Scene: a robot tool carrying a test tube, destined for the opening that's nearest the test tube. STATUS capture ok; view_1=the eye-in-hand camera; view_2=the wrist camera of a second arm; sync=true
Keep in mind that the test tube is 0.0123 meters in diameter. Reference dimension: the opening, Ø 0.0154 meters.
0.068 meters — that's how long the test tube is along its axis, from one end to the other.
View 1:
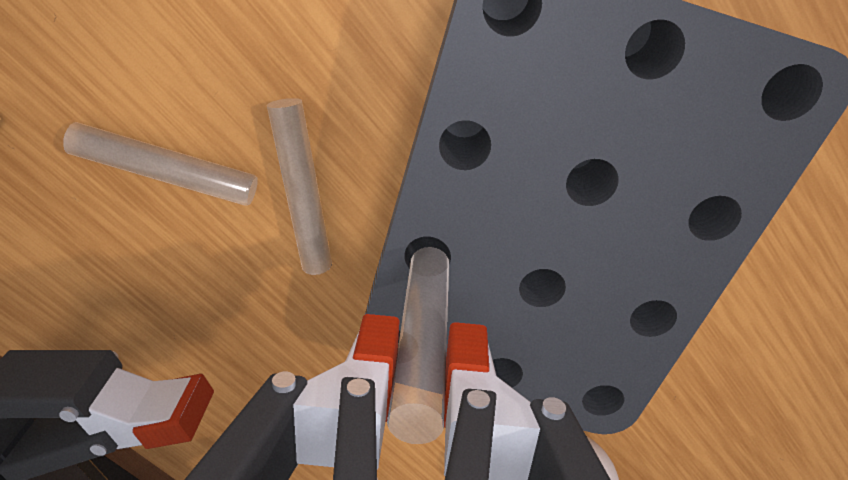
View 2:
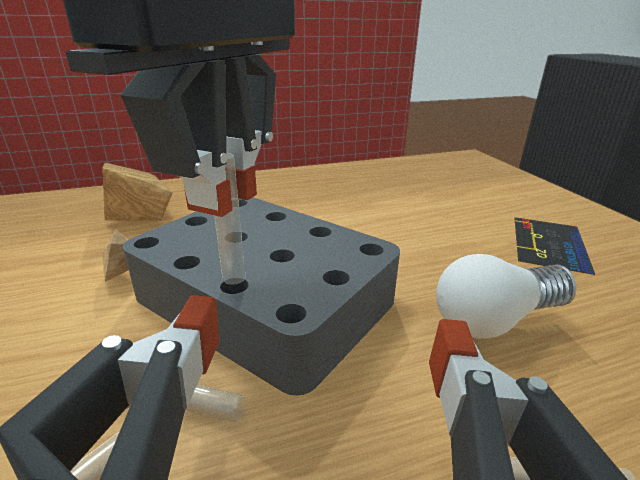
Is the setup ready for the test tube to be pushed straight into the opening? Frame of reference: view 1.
Yes. It's lined up and straight, so guide it straight in.
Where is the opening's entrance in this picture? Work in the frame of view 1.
x=427, y=256
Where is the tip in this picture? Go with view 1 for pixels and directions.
x=430, y=262
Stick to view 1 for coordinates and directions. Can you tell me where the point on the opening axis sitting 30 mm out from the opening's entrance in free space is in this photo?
x=422, y=311
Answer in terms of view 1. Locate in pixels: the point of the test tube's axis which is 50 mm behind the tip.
x=420, y=368
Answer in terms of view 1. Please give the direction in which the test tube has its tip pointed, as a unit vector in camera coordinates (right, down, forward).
[0.06, -0.48, 0.88]
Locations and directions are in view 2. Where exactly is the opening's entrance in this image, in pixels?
x=234, y=285
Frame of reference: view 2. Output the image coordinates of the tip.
x=234, y=278
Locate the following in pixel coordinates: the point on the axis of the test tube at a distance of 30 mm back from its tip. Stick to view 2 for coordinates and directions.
x=228, y=229
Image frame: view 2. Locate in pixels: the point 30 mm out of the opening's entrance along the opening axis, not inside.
x=229, y=236
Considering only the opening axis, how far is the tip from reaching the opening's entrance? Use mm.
3.7 mm
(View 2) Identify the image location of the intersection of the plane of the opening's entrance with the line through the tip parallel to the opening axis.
x=234, y=284
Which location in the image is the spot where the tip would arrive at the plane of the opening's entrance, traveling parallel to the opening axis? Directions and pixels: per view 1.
x=430, y=256
